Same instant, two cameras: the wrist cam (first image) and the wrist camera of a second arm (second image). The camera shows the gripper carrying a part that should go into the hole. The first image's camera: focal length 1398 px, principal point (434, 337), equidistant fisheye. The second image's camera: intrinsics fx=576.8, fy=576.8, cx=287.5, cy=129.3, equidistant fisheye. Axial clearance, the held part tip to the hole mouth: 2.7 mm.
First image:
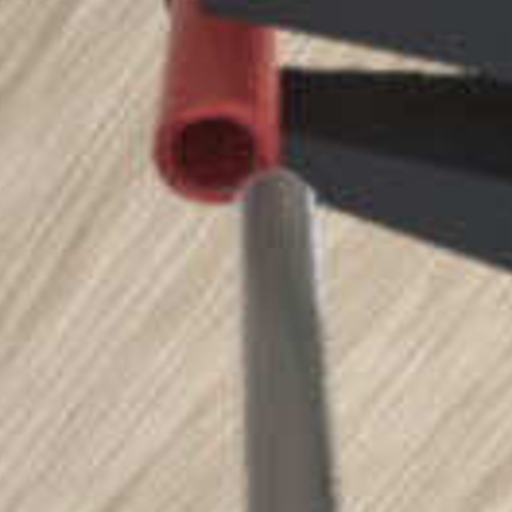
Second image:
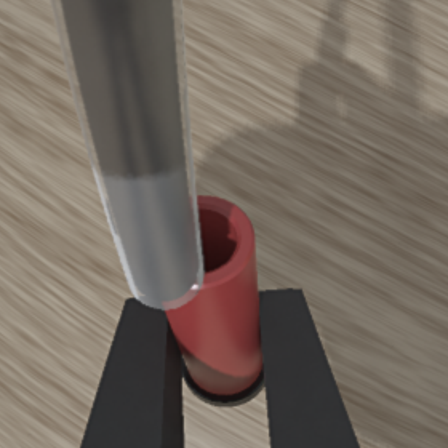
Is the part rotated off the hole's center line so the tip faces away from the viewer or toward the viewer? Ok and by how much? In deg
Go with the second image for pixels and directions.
1.2° away

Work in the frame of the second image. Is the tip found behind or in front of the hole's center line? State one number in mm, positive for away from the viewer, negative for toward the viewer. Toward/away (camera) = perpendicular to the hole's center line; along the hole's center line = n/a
-6.3

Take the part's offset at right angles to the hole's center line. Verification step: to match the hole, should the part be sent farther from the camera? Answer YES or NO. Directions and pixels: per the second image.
YES

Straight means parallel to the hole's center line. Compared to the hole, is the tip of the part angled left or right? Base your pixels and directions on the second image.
Left.

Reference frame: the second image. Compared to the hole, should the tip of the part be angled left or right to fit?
Right.
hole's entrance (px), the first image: (214, 155)
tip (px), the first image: (275, 199)
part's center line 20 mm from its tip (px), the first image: (279, 301)
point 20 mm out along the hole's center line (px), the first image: (209, 260)
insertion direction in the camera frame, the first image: [-0.10, -0.64, 0.76]
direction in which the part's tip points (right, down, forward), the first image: [-0.12, -0.60, 0.79]
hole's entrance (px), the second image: (198, 237)
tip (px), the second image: (166, 278)
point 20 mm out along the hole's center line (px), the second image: (178, 128)
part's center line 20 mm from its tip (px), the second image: (144, 169)
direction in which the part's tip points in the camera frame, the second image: [-0.07, 0.69, 0.72]
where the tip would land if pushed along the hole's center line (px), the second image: (169, 289)
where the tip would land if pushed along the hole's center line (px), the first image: (274, 186)
